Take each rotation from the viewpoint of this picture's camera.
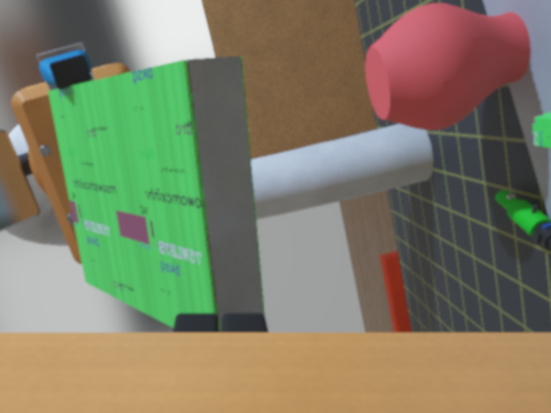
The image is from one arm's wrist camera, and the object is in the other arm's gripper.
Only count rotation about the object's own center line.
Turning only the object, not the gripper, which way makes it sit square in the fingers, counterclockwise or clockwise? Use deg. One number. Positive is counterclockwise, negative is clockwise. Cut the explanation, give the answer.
10.6
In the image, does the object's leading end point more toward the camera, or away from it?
toward
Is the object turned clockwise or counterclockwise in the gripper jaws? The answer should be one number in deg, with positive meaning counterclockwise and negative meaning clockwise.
-10.6
